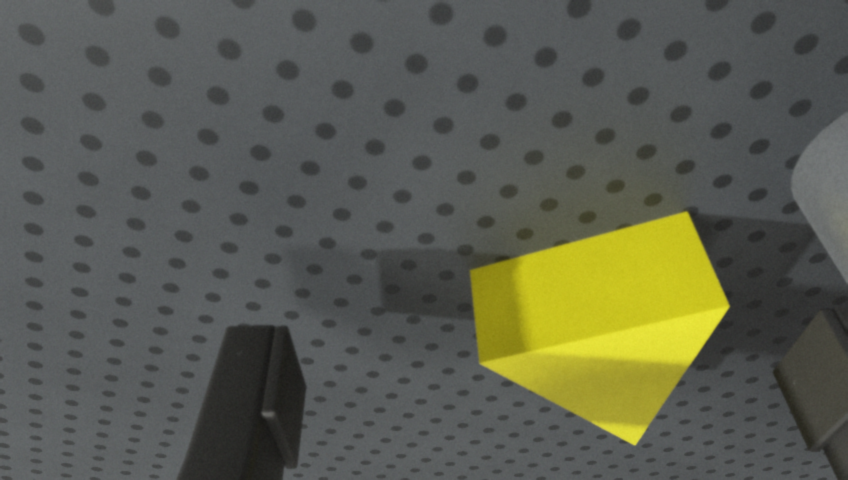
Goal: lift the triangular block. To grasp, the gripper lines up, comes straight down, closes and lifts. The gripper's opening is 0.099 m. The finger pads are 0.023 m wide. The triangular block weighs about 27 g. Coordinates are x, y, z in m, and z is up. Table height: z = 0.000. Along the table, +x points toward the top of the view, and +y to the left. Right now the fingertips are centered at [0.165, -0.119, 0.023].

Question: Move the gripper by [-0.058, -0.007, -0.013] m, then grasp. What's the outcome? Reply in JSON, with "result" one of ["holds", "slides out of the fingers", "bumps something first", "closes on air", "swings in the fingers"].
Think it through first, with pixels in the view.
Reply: Open fingertips: [358, 426] and [707, 415]
Their height above the table: 0.009 m
Way in: clear.
Between the pads: nothing. They close 0.004 m to the side of it.
Answer: {"result": "closes on air"}
